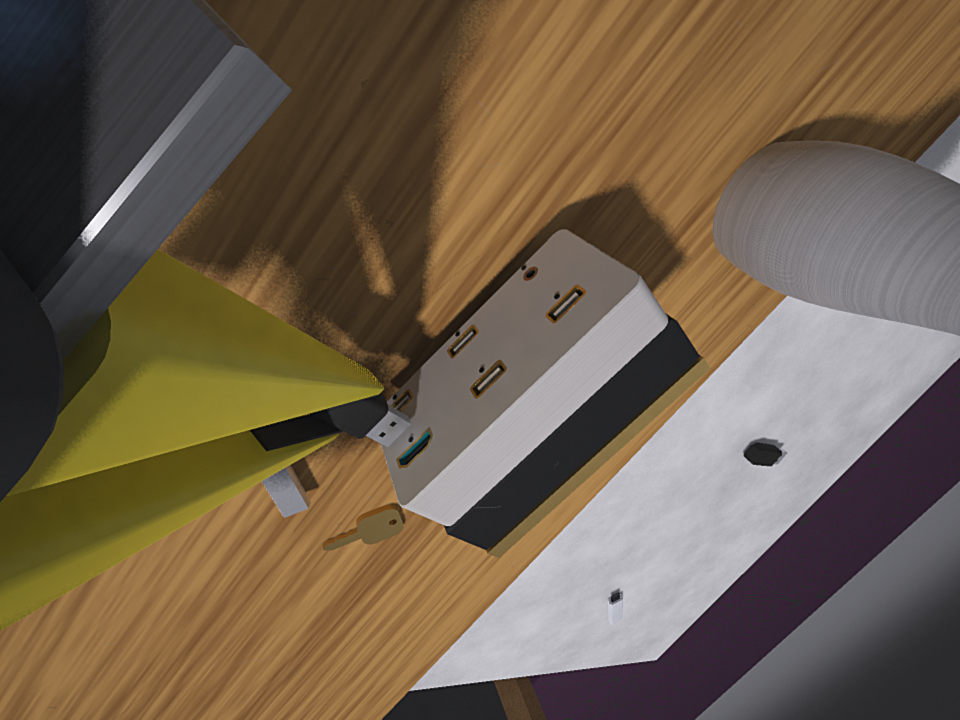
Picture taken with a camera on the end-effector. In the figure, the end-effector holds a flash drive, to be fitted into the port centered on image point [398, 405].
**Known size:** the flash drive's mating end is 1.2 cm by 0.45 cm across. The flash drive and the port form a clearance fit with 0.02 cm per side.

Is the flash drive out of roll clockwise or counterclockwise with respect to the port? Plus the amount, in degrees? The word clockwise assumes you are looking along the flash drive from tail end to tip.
0 deg

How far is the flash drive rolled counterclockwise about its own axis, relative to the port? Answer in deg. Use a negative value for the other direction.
0

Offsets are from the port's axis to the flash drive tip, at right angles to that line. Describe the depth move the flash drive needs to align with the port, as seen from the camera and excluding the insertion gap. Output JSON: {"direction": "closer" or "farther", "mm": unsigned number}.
{"direction": "farther", "mm": 10.6}

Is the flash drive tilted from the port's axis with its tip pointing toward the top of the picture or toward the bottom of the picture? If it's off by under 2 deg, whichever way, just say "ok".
ok

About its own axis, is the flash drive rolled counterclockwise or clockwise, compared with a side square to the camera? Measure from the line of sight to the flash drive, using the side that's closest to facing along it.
Clockwise

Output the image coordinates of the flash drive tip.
(398, 431)

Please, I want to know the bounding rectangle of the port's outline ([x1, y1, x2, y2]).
[385, 390, 411, 421]

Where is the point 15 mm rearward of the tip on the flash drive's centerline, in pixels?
(365, 413)

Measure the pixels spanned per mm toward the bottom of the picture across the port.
2.7

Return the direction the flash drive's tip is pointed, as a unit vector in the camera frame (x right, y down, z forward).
[0.61, 0.50, 0.62]

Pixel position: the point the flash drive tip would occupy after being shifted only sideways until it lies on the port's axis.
(395, 404)

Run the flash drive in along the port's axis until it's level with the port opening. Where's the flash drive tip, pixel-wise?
(401, 433)

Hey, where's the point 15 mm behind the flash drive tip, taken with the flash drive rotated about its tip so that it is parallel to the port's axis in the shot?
(365, 413)
